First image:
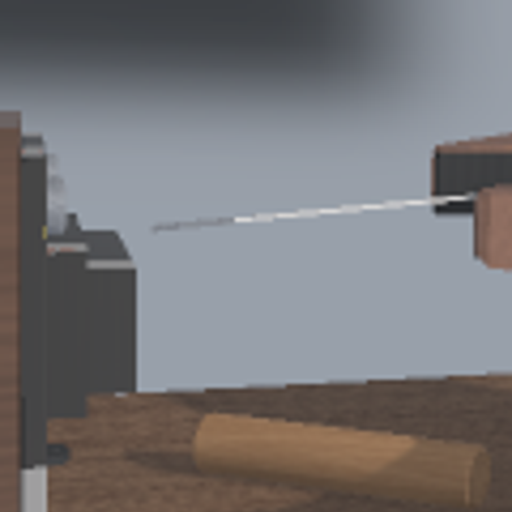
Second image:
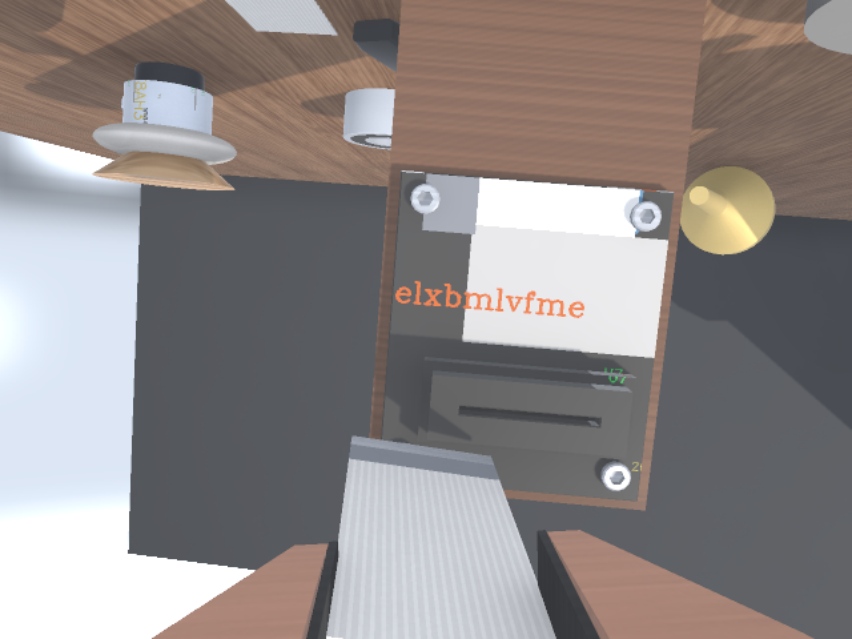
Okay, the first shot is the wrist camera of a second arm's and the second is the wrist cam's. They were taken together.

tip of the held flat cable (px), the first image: [155, 228]
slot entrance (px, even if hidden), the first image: [125, 302]
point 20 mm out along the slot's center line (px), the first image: [293, 299]
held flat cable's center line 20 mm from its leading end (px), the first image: [307, 213]
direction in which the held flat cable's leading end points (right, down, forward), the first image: [-0.97, 0.10, -0.20]
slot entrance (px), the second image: [529, 416]
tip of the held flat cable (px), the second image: [421, 448]
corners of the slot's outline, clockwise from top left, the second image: [459, 406], [600, 418], [599, 426], [458, 414]
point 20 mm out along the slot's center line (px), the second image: [544, 445]
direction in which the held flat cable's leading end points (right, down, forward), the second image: [-0.06, -0.21, 0.97]
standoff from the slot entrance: 5 mm
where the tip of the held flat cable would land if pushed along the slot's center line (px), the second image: [422, 440]
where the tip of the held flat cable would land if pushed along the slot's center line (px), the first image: [116, 228]
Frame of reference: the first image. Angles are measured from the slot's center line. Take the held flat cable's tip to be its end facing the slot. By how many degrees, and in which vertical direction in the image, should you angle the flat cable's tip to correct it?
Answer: 5° up
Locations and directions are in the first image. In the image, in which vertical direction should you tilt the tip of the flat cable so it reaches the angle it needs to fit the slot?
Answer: Up
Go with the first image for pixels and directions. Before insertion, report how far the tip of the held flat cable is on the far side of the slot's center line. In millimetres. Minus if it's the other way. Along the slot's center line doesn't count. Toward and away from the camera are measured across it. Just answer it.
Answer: +20
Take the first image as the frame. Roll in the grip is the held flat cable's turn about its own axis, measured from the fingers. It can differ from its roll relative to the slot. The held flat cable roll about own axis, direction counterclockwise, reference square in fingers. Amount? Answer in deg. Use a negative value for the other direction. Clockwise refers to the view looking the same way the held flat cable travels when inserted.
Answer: -12
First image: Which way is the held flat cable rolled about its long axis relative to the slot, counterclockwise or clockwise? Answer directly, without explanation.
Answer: clockwise
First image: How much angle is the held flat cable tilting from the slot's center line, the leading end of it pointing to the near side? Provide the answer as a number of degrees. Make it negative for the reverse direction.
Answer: -7
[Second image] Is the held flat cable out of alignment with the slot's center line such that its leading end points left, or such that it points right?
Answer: left
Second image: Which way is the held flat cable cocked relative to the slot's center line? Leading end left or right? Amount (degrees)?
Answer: 4° left
